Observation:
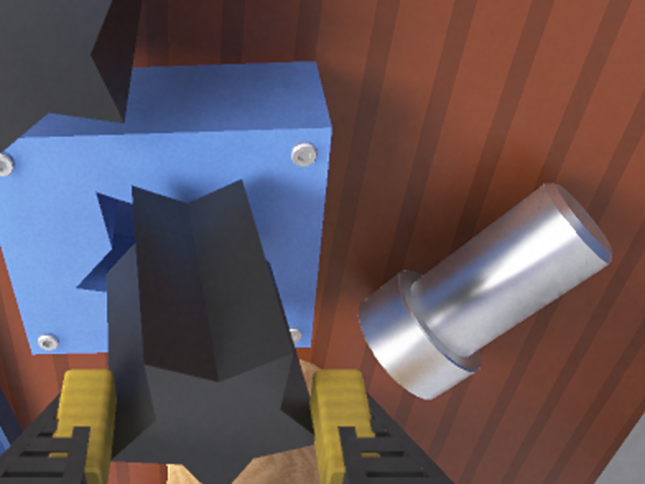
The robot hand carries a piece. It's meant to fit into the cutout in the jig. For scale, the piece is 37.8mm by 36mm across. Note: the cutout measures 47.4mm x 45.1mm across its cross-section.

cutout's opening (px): (167, 261)
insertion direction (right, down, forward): [0.00, -0.72, 0.69]

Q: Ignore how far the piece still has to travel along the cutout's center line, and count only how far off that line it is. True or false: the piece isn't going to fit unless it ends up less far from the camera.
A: False

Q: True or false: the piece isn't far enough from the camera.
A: True

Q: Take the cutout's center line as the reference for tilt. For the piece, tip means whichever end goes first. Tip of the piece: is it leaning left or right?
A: Left.

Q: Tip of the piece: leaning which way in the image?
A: Left

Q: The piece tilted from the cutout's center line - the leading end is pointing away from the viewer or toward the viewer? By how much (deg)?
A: away, 3.9°

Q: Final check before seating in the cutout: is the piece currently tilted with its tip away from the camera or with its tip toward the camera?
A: It is tilted with its tip 3.9° away from the camera.
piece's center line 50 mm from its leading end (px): (214, 406)

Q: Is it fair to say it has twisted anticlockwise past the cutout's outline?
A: No

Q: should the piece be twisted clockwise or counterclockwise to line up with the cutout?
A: counterclockwise
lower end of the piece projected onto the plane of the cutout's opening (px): (188, 226)
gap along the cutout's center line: 7.3 mm
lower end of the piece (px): (188, 246)
